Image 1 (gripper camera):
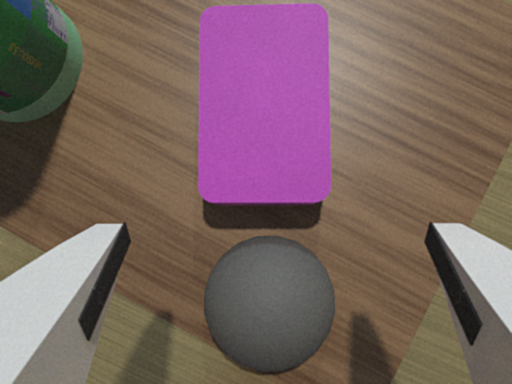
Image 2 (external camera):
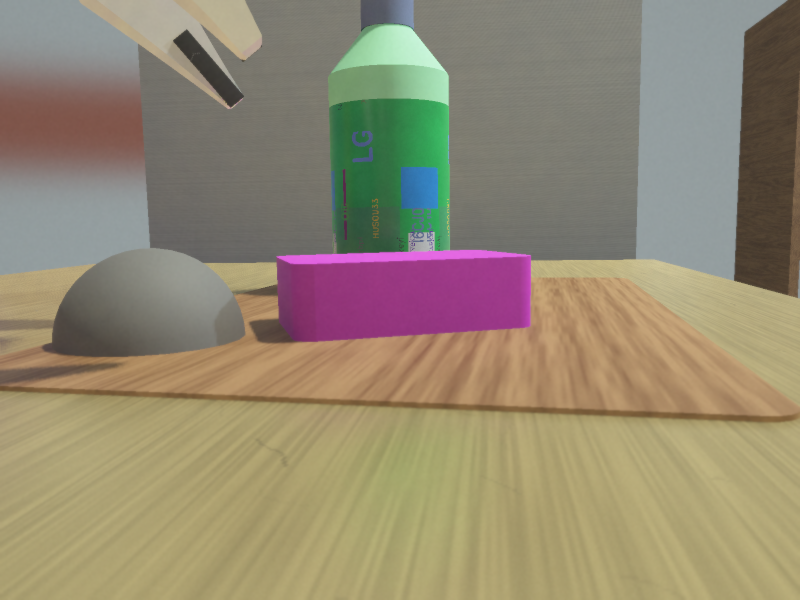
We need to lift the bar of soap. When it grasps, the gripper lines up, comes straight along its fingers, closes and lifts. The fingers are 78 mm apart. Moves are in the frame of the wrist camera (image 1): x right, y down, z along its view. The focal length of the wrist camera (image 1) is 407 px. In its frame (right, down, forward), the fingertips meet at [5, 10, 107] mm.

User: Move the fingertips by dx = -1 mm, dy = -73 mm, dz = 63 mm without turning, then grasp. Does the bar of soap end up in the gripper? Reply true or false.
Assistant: false

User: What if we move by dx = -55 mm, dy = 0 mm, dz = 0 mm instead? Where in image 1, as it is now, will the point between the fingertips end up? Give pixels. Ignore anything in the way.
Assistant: [65, 231]

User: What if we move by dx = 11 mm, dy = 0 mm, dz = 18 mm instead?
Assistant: [306, 226]
